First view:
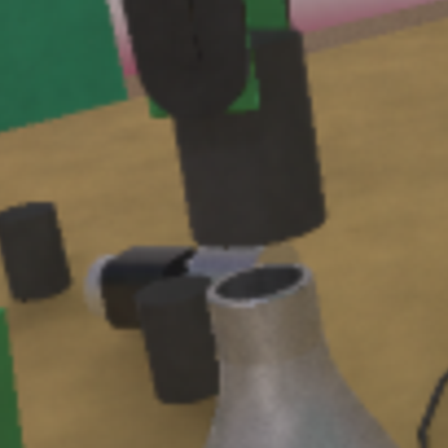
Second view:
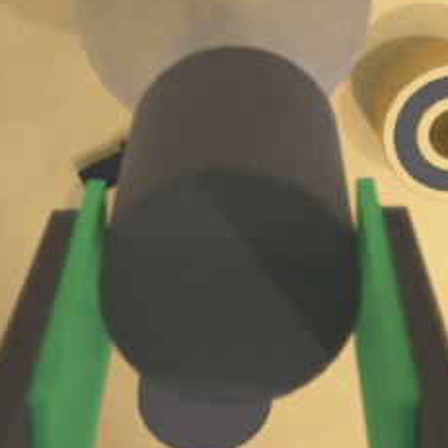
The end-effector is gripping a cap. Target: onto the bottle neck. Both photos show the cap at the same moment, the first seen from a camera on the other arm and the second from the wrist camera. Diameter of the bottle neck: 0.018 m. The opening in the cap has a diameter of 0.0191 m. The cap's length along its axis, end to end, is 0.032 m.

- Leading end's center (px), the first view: (260, 227)
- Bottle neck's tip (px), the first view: (260, 282)
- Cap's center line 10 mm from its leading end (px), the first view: (251, 170)
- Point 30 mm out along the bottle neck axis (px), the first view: (228, 111)
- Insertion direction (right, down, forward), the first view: [0.12, 0.96, 0.25]
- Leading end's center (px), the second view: (234, 144)
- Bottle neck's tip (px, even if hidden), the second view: (232, 124)
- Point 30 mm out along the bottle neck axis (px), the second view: (242, 251)
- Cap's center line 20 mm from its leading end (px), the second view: (232, 228)
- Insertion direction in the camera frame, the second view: [-0.06, -0.29, 0.95]
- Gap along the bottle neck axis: 10 mm
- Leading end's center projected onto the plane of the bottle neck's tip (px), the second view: (231, 110)
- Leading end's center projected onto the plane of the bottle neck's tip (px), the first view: (269, 280)
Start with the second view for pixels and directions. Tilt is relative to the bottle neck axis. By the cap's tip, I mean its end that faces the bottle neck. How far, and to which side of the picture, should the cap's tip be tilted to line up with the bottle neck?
2° to the left
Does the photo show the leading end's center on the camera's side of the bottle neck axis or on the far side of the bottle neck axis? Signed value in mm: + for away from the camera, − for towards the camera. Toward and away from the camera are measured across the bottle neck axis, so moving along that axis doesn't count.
-2
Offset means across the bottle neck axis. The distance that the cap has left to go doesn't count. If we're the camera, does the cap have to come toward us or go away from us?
away from us
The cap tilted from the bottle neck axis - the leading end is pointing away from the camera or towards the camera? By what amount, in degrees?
1° away
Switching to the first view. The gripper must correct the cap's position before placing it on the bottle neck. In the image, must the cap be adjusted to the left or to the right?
To the left
